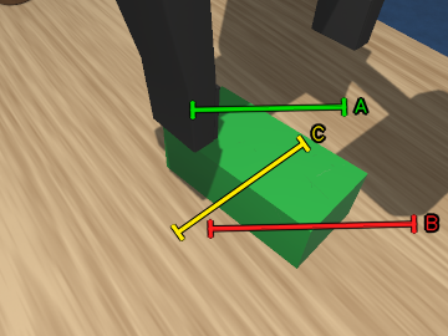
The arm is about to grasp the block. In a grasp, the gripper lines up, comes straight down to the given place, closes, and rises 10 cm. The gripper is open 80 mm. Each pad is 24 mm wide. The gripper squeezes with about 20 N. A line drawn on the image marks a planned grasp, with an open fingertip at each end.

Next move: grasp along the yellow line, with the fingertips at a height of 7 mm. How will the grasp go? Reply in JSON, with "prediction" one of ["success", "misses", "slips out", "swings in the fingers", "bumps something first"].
{"prediction": "success"}
